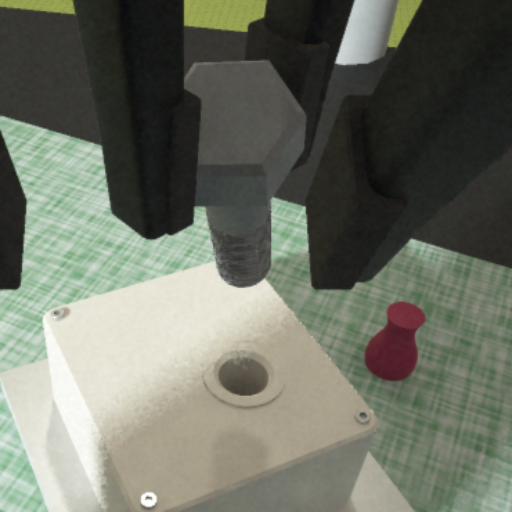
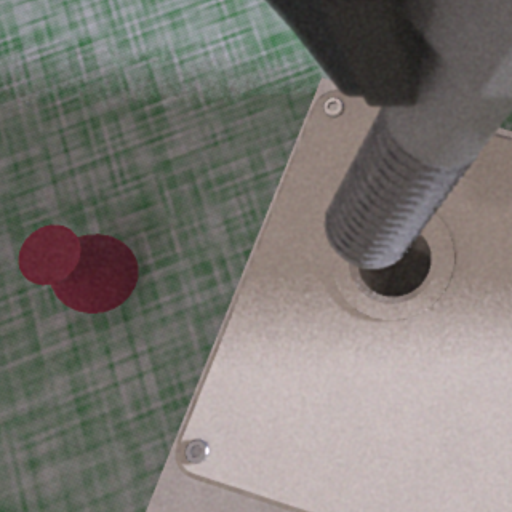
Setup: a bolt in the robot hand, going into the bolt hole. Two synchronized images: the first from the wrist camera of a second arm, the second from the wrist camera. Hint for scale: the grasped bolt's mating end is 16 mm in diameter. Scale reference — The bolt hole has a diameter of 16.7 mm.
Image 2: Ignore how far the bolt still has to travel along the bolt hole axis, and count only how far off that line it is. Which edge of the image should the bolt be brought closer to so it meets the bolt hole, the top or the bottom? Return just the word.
top
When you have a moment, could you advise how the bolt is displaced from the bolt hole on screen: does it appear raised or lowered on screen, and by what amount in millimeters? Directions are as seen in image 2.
Lowered, 4 mm
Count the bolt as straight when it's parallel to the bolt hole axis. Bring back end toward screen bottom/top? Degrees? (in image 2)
Toward screen bottom, 13.4°
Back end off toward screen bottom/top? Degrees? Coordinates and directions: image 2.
Toward screen top, 13.4°
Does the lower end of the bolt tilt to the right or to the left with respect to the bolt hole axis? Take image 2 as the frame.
left
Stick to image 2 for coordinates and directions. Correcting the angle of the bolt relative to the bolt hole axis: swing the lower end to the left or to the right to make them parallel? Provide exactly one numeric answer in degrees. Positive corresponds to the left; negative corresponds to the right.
-24.2
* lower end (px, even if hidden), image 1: [243, 262]
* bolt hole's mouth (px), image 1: [243, 372]
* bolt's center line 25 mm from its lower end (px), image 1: [239, 225]
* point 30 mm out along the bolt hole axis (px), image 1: [253, 308]
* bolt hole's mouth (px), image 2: [393, 258]
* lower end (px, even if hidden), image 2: [367, 229]
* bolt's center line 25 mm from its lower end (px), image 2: [412, 158]
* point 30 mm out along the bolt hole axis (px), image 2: [371, 226]
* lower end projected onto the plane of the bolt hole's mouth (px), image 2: [402, 277]
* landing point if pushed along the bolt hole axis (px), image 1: [229, 368]
